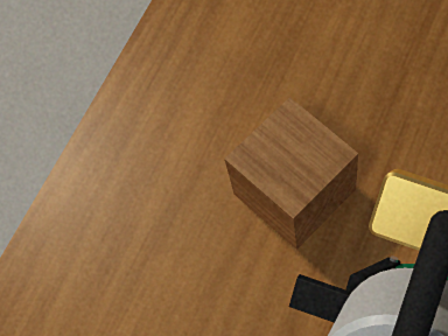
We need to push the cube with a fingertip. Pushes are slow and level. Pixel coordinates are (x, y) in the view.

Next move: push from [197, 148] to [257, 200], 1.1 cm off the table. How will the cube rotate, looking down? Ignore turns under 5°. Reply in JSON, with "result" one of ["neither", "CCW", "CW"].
{"result": "CCW"}
